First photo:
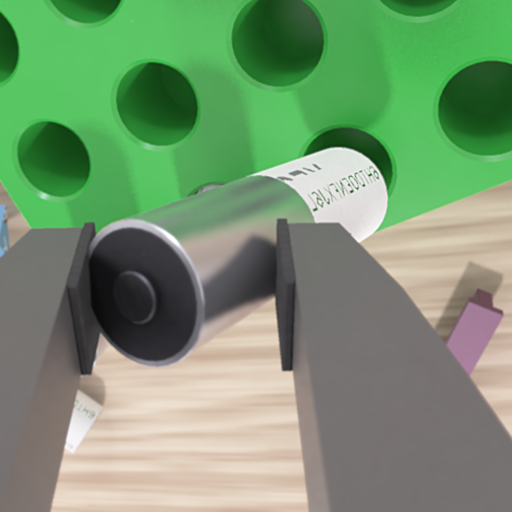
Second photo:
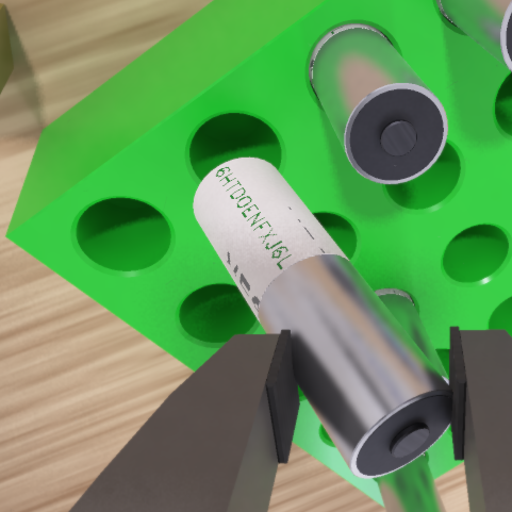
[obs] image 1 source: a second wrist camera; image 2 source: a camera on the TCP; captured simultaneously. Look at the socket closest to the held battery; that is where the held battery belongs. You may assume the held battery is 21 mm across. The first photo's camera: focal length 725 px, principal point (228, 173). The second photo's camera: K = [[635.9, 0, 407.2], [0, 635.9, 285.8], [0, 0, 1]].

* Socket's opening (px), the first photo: (345, 172)
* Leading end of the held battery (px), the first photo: (341, 195)
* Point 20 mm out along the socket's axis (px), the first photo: (333, 204)
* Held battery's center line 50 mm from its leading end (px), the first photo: (217, 256)
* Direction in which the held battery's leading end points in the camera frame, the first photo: [0.52, -0.17, 0.84]
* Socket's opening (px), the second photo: (236, 157)
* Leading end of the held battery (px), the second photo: (239, 197)
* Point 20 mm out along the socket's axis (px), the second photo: (244, 198)
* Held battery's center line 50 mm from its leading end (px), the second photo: (347, 351)
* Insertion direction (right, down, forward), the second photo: [-0.29, -0.60, 0.75]
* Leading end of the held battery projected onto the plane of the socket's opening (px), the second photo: (233, 162)
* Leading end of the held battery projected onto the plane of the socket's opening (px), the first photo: (350, 167)

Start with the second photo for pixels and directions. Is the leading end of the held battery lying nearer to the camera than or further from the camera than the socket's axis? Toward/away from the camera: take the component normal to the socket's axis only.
Further

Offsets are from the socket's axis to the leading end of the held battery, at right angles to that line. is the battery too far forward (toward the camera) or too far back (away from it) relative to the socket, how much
too far back, 1 mm

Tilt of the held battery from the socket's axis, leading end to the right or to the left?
Left

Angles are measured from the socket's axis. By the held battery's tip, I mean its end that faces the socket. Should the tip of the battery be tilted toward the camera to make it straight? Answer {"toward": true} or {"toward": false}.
{"toward": false}

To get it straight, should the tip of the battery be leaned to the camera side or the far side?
Lean it 9° to the far side.
